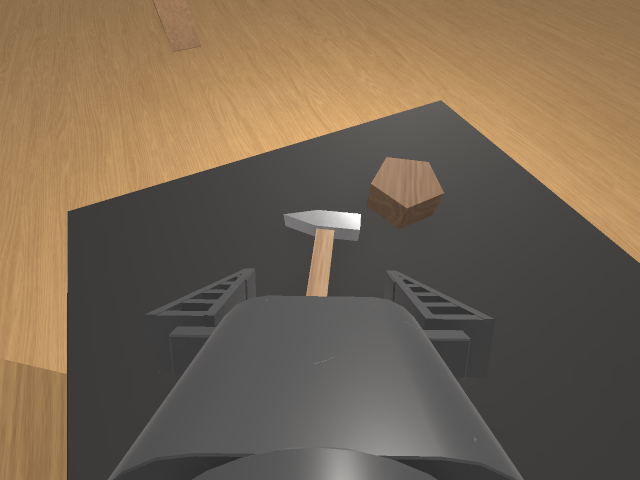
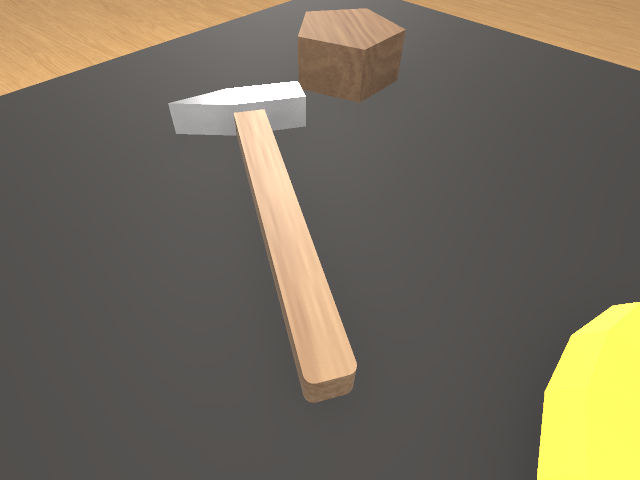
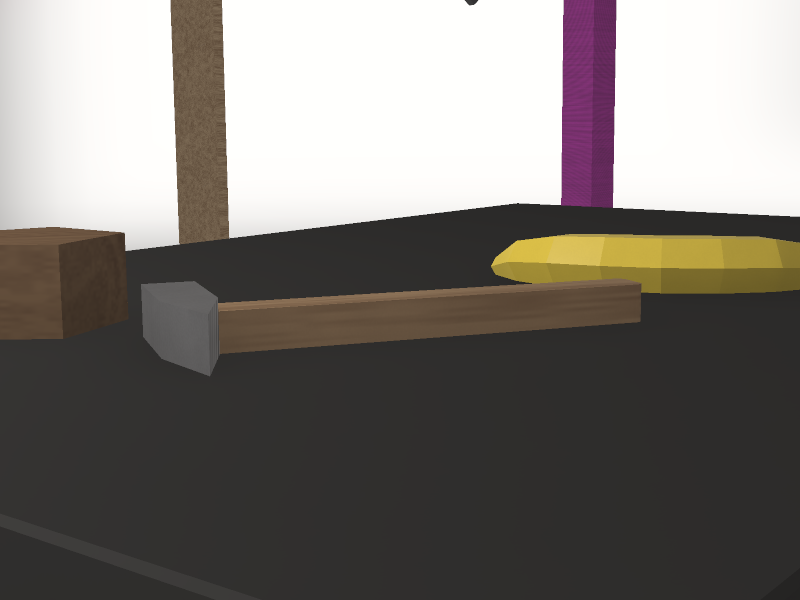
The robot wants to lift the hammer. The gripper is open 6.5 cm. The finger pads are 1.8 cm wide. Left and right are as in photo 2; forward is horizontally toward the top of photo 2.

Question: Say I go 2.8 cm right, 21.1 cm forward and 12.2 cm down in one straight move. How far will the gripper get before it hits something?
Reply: About 20.6 cm
